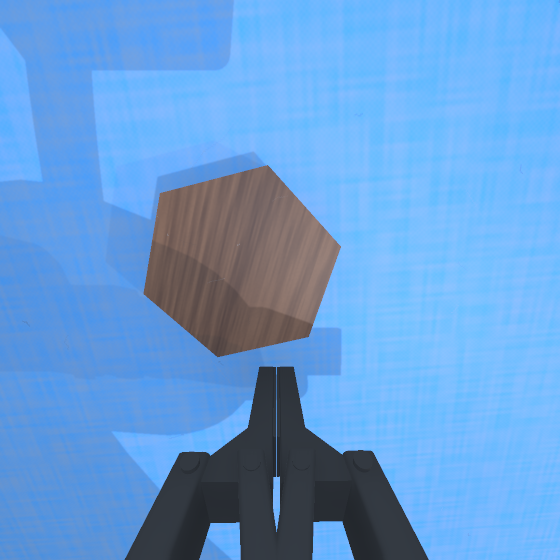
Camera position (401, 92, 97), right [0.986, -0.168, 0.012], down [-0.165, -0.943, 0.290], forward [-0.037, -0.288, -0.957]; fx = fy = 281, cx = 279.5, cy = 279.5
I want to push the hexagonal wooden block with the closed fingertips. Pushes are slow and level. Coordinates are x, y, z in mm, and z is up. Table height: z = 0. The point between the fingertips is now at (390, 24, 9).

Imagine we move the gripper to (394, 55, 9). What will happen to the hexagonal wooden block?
It slides, and turns counterclockwise by about 10° (seen from above).

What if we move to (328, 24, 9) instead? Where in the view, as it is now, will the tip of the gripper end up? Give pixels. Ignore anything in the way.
(116, 411)
